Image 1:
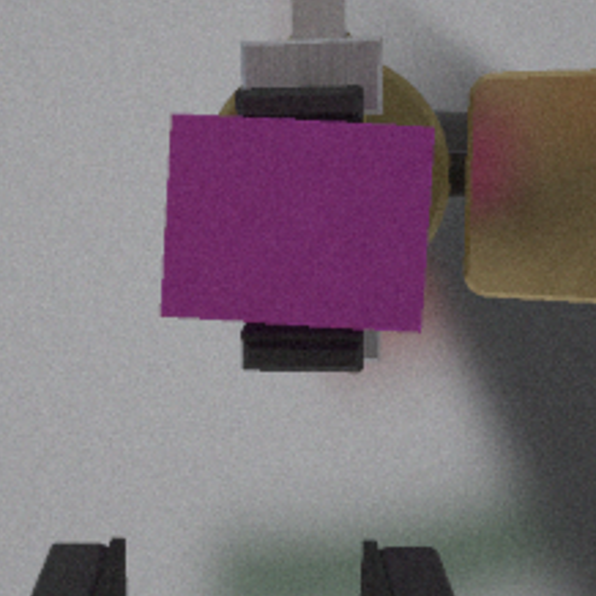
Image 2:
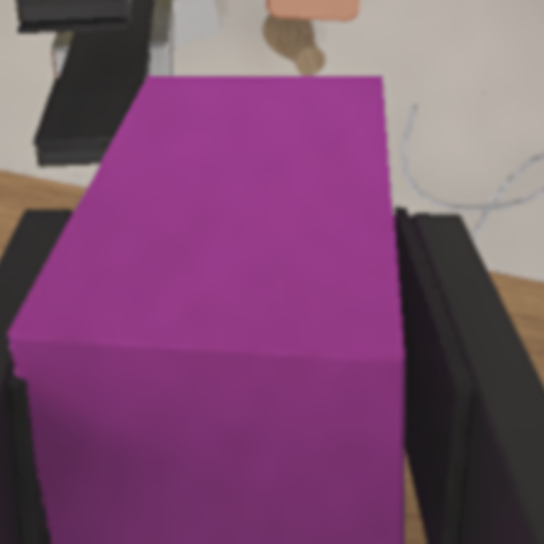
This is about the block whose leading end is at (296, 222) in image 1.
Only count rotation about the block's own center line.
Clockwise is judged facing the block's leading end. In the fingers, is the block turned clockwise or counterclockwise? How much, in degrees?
4° clockwise

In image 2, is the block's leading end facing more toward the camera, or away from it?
Away

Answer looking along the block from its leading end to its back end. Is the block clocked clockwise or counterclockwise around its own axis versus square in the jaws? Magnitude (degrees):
4° clockwise

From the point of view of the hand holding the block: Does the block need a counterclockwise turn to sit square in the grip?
No
